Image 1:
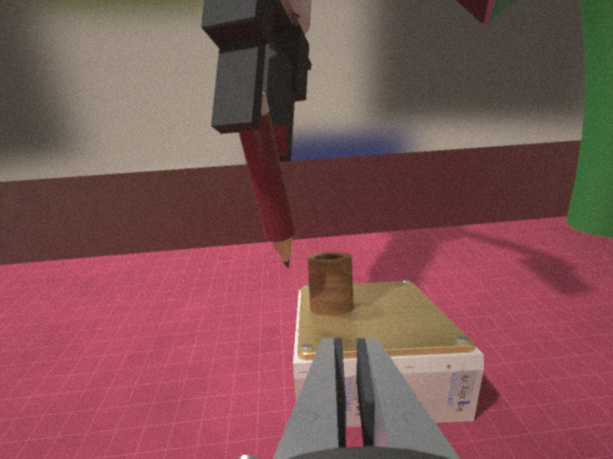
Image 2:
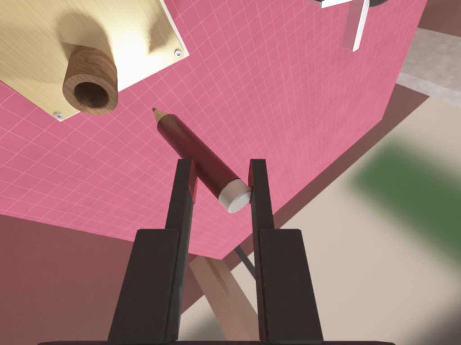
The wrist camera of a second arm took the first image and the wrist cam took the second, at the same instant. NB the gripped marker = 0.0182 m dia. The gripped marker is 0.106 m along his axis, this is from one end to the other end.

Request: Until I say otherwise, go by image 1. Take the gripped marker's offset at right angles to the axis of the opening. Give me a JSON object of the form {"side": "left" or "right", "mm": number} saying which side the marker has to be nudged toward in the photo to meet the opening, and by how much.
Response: {"side": "right", "mm": 28.5}

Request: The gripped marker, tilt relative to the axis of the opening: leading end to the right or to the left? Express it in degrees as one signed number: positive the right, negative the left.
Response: 7

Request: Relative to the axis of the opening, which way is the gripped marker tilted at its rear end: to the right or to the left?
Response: left

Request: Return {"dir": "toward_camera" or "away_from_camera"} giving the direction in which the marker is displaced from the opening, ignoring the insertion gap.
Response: {"dir": "toward_camera"}

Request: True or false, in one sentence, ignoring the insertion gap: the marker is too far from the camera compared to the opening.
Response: False, it is not too far from the camera.

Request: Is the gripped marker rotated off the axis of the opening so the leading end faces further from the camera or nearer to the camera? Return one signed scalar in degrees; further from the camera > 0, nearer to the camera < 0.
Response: 20
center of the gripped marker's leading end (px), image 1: (287, 266)
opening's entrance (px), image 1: (329, 256)
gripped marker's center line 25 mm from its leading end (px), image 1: (279, 233)
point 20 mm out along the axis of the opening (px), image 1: (328, 228)
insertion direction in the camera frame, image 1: [0.05, 0.99, 0.13]
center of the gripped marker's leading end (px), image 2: (153, 108)
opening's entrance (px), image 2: (91, 96)
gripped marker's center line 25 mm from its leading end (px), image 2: (169, 125)
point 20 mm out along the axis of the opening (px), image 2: (90, 114)
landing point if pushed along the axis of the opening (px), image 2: (153, 108)
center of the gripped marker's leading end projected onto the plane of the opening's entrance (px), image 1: (287, 267)

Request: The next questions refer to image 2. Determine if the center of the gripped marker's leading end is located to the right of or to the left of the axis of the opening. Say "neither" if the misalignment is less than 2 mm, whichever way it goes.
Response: right

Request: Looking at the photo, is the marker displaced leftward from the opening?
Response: No
